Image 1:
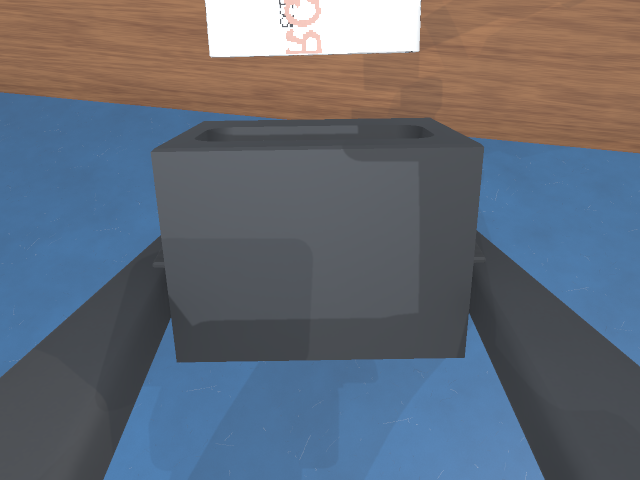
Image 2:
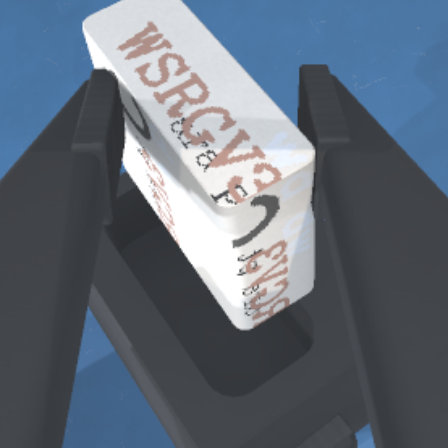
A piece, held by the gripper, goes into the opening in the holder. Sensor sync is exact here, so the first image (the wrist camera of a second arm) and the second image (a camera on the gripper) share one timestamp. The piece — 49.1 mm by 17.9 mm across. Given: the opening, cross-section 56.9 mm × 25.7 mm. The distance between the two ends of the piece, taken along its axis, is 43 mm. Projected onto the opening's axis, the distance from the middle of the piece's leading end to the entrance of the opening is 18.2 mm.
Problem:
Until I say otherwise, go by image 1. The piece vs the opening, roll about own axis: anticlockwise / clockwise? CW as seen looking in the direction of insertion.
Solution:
clockwise
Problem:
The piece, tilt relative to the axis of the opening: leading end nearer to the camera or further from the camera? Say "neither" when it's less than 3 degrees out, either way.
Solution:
neither
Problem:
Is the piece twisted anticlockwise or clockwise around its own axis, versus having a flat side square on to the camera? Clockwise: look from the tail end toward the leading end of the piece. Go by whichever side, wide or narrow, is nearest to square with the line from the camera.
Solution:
clockwise
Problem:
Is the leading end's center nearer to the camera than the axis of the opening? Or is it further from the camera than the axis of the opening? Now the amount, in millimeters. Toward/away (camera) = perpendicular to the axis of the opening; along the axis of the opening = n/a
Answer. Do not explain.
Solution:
further, 4.5 mm
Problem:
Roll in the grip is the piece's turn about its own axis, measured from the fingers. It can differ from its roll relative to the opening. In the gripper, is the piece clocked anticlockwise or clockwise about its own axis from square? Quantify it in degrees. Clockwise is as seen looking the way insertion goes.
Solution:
anticlockwise, 30.6 degrees
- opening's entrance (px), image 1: x=314, y=132
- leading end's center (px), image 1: x=314, y=54
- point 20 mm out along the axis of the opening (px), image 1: x=313, y=46
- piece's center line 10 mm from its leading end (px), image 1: x=313, y=10
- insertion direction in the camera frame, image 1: [0.01, 0.94, 0.33]
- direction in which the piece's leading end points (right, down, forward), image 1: [0.02, 0.94, 0.33]
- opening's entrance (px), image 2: x=202, y=271
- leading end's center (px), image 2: x=213, y=219
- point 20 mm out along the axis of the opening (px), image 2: x=192, y=225
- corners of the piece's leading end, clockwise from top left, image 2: x=119, y=160, x=189, y=123, x=319, y=286, x=241, y=336
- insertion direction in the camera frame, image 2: [0.08, 0.61, 0.79]
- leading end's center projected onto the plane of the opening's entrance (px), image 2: x=220, y=261
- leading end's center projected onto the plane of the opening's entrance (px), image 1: x=316, y=129
